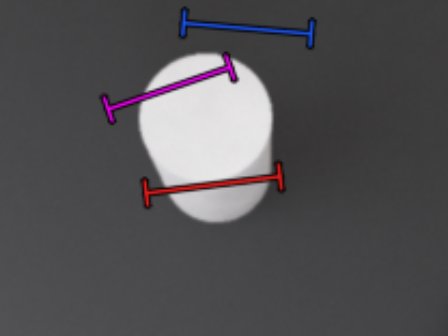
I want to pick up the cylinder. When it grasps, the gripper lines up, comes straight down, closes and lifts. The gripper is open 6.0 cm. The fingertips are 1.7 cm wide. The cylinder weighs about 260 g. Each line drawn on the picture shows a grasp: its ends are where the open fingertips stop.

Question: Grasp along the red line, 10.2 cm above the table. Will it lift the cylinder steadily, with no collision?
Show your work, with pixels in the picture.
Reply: Open fingertips: [146, 193] and [279, 176]
Way in: clear.
The fingers overlap it by 0.8 cm from their tips.
They meet a corner or a slope.
That's too steep for friction to hold.
Answer: No
